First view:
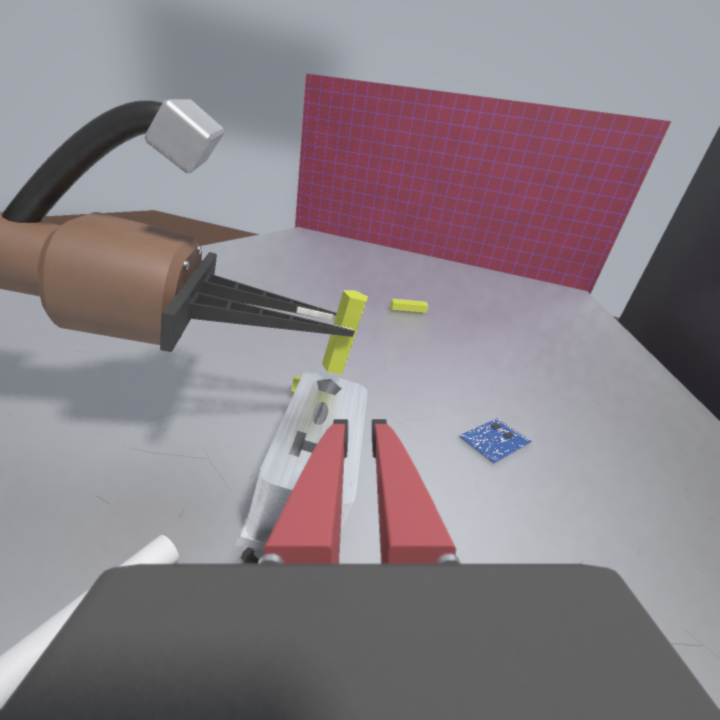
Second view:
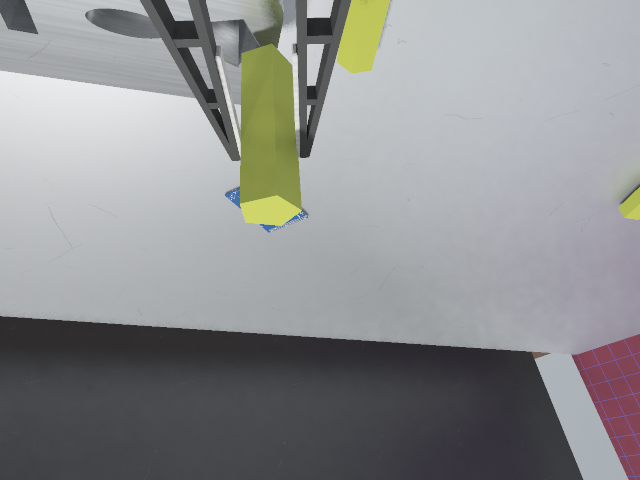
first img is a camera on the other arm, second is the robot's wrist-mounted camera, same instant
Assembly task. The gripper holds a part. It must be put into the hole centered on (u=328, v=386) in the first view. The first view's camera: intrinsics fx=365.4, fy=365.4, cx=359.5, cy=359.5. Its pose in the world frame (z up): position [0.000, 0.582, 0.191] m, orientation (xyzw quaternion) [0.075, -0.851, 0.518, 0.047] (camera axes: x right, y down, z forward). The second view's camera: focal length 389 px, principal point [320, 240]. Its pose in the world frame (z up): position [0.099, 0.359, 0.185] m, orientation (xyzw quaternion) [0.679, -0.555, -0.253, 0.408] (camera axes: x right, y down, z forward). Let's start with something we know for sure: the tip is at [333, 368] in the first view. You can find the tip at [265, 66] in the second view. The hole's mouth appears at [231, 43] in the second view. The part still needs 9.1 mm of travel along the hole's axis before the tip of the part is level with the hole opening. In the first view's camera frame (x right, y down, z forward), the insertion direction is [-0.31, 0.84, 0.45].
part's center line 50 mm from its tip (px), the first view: [352, 307]
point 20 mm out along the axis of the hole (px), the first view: [336, 363]
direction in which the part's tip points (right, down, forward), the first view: [-0.29, 0.84, 0.45]
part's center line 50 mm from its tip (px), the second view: [268, 185]
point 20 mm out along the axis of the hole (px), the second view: [230, 84]
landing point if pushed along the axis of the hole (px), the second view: [265, 47]
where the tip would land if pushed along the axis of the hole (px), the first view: [330, 378]

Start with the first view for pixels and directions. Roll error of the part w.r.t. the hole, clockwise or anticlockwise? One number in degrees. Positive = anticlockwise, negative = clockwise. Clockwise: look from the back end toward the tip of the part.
14

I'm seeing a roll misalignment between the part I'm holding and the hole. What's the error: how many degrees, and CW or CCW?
14° CCW

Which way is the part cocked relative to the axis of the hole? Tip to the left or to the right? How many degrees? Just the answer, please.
right, 1°

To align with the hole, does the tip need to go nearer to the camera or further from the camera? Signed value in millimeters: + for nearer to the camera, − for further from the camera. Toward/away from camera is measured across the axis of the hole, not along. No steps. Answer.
12

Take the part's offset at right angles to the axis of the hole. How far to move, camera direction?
12 mm toward the camera.

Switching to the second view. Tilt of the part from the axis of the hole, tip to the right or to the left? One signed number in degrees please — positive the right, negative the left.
0
